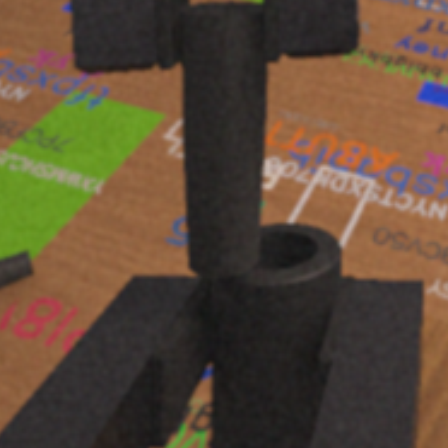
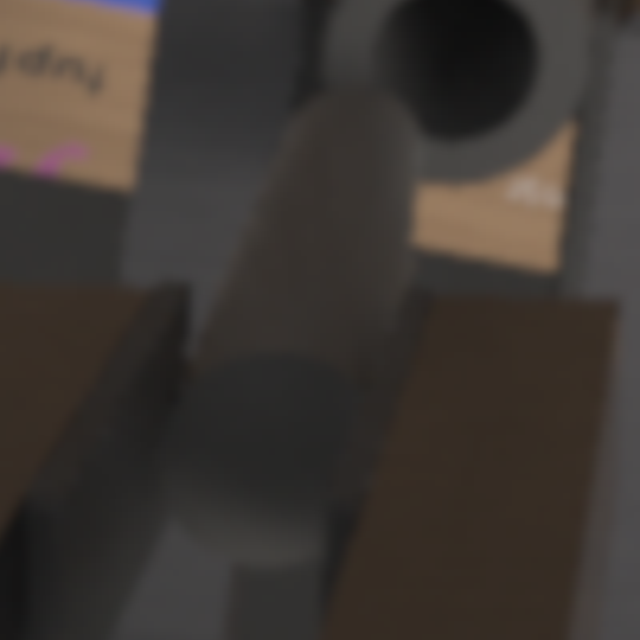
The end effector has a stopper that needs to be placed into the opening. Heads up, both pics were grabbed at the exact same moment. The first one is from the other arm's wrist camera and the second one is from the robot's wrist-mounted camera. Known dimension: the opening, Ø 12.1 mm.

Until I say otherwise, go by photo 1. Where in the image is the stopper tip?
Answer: [223, 260]
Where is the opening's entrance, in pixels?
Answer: [278, 249]
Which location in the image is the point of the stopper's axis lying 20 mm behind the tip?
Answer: [225, 121]
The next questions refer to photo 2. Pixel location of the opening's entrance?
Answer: [455, 60]
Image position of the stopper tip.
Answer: [352, 152]
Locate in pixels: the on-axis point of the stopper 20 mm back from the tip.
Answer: [313, 302]
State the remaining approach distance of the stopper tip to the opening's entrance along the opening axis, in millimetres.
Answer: 1.5 mm
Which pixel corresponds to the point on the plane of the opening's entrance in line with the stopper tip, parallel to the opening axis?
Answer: [355, 142]
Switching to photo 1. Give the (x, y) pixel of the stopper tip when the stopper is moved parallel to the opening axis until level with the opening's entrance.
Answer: [223, 270]
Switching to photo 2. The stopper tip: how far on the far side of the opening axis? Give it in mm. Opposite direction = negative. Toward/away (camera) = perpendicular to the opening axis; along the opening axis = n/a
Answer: 7.2
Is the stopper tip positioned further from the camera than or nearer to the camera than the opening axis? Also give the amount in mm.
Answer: 7.2 mm further
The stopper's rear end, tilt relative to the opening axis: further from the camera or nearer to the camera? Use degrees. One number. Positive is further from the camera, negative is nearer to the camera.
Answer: 0
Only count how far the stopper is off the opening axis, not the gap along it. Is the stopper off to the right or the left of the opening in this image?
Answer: The left
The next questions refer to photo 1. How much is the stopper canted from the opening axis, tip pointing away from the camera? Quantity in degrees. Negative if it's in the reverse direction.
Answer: 0
